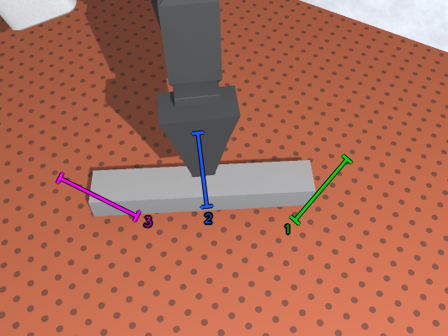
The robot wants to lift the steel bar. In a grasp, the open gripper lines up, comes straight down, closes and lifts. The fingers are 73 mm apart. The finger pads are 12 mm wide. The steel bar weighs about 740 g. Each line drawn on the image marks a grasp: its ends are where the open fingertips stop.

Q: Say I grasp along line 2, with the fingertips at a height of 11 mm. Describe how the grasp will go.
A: It's held firmly, and lifts cleanly.
